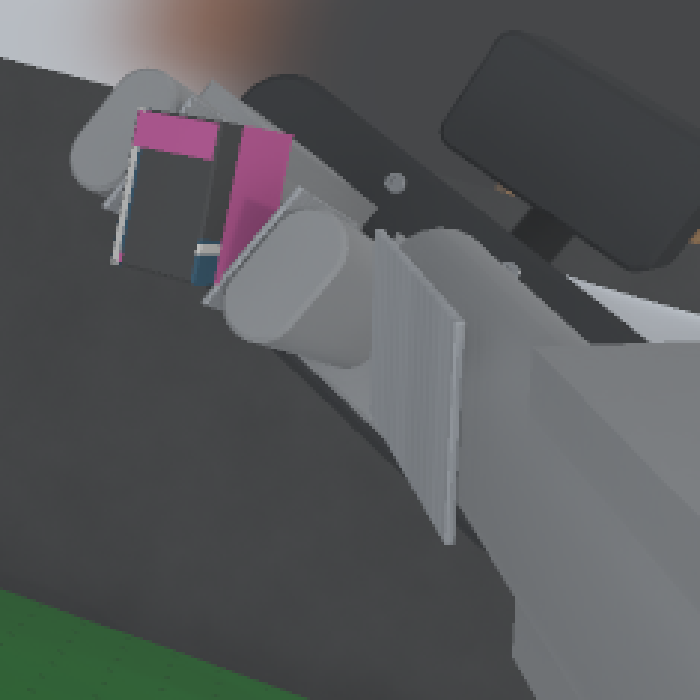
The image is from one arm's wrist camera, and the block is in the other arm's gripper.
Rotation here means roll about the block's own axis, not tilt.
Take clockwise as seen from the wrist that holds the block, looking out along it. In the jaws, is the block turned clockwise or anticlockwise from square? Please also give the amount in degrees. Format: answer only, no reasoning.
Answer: 27 degrees clockwise
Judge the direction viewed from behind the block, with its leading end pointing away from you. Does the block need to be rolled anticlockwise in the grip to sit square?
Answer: Yes
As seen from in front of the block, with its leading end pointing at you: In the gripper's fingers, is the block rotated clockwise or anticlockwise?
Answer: Anticlockwise
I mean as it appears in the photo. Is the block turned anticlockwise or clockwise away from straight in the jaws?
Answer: Anticlockwise
